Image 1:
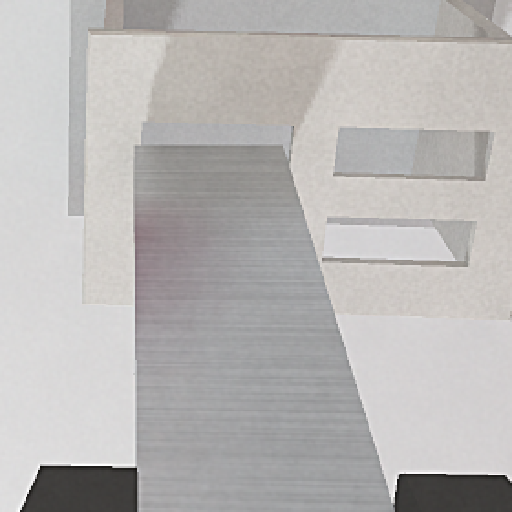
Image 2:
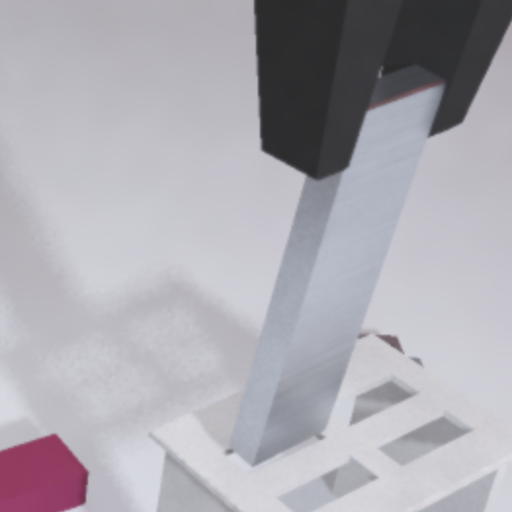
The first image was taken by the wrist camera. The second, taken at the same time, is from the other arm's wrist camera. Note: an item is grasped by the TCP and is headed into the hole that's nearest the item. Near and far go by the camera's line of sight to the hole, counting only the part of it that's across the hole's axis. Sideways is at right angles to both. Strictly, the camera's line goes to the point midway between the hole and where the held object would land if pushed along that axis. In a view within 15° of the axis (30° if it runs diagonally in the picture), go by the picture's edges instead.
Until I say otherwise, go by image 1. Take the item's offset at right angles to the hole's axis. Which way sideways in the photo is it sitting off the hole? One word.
left
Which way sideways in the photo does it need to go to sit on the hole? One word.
right
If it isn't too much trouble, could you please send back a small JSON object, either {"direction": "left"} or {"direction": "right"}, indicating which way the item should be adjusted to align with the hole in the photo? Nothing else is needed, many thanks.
{"direction": "right"}
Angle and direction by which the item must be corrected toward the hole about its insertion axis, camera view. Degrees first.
2° clockwise
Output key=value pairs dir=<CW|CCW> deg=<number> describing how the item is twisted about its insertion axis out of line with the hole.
dir=CCW deg=2
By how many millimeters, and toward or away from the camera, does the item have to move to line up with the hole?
1.0 mm toward the camera.
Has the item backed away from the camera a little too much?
Yes
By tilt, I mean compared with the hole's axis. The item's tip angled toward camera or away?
toward
